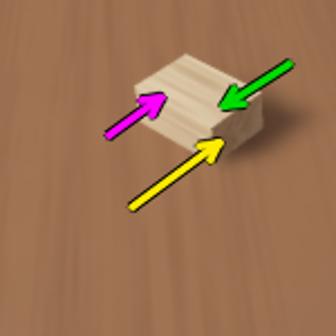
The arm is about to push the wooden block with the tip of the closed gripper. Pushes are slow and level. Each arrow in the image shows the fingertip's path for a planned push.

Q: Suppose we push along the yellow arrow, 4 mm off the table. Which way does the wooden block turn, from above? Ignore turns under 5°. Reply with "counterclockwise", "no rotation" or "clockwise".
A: counterclockwise
